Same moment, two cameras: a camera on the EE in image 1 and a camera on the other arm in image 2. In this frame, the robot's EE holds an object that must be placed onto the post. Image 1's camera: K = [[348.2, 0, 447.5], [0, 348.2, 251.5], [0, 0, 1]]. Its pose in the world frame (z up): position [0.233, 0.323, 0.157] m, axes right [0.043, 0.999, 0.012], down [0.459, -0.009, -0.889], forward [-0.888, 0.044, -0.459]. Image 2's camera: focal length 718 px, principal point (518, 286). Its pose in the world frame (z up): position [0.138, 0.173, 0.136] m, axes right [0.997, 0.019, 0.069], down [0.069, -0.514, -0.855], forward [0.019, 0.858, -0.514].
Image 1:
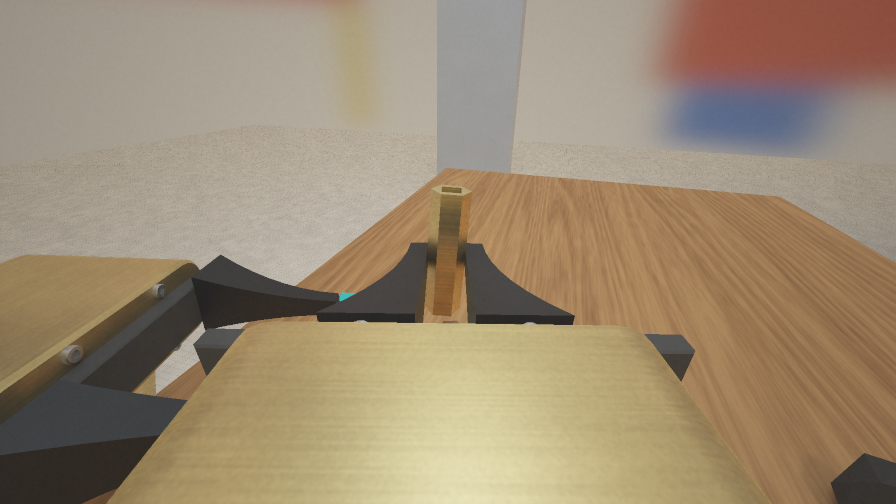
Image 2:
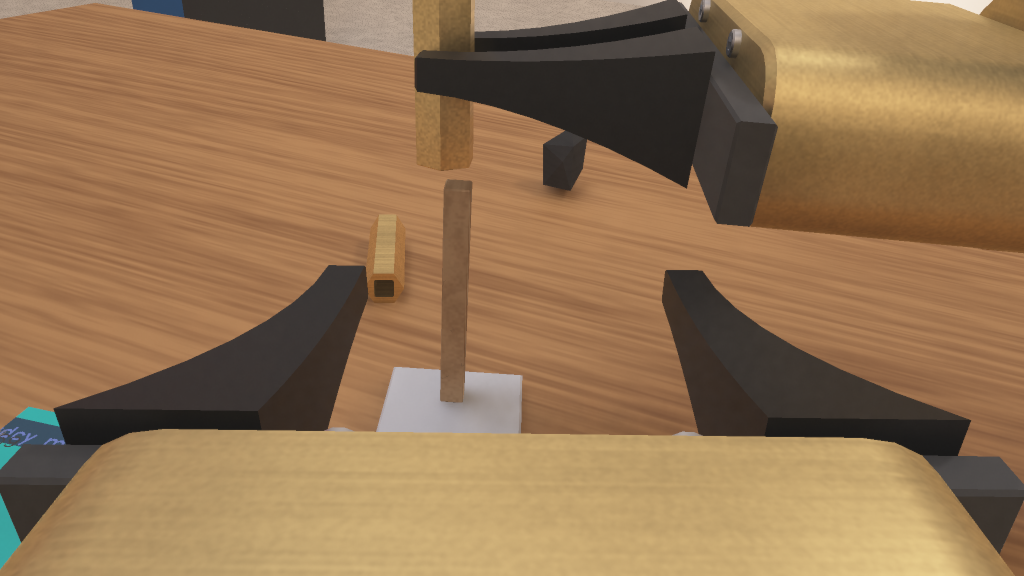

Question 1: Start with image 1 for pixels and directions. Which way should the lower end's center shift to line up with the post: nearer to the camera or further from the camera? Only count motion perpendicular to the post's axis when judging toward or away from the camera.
Nearer

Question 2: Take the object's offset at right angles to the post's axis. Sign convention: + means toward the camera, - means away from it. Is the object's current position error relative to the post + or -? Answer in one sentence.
The error is -.

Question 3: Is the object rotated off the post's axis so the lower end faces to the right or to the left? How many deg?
Left, 4°

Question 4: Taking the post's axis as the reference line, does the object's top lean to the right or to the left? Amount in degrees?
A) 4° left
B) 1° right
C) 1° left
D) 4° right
D

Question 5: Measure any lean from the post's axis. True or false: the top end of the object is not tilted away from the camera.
False

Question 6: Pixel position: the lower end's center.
(442, 307)

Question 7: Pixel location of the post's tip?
(450, 325)

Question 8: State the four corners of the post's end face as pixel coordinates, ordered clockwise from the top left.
(442, 320), (458, 320), (459, 330), (443, 330)

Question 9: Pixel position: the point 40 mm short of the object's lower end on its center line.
(450, 208)

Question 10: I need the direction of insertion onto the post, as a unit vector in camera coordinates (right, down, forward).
[-0.01, 0.89, 0.46]

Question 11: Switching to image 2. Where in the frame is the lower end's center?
(445, 162)

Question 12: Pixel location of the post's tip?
(458, 184)

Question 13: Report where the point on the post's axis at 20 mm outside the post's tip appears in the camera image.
(460, 100)

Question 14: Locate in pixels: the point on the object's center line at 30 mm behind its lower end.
(444, 22)

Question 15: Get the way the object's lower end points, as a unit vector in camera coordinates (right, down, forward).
[-0.04, 0.89, 0.46]

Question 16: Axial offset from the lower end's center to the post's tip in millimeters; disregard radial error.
6.7 mm

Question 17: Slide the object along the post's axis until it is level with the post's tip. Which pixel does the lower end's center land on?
(444, 189)

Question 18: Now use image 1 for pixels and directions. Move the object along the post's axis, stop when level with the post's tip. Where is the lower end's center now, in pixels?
(442, 320)

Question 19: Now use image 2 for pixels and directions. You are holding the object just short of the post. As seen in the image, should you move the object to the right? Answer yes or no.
Yes

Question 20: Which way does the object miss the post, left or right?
left
